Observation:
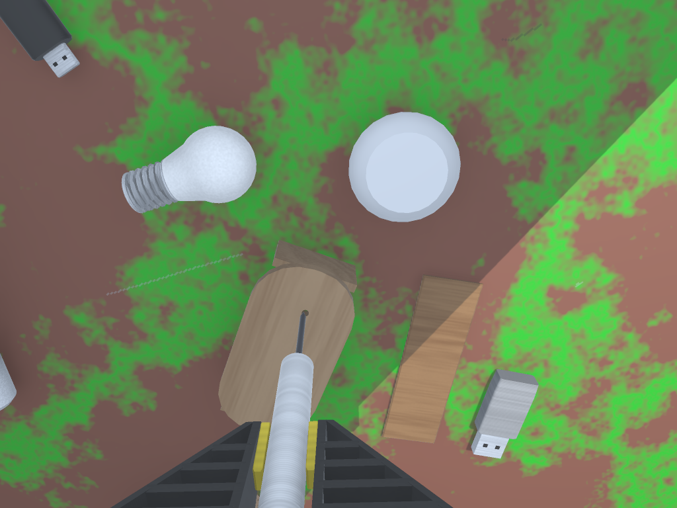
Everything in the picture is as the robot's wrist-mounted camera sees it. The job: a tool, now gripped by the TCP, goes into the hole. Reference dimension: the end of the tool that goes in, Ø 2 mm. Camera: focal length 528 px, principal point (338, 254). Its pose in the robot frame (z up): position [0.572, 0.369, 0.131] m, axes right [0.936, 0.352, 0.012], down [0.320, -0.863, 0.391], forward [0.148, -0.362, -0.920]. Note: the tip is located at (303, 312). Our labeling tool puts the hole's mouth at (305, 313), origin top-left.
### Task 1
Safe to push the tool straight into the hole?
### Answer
No. Move the tool 0.6 mm to the right. Then guide it straight in.
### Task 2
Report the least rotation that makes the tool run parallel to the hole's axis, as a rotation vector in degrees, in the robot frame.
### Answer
[-1, 0, 0]
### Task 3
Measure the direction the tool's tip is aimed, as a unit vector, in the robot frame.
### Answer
[0.00, 0.02, -1.00]
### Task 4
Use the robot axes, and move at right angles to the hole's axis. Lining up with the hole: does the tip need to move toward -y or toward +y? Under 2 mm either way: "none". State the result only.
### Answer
none
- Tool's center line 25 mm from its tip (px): (298, 356)
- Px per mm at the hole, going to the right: 3.0
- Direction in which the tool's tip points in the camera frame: [0.00, -0.41, 0.91]
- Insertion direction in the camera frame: [-0.01, -0.39, 0.92]
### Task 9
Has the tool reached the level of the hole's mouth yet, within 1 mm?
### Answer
Yes
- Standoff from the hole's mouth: 0.2 mm
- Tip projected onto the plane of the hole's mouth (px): (303, 312)
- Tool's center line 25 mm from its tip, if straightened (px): (299, 354)
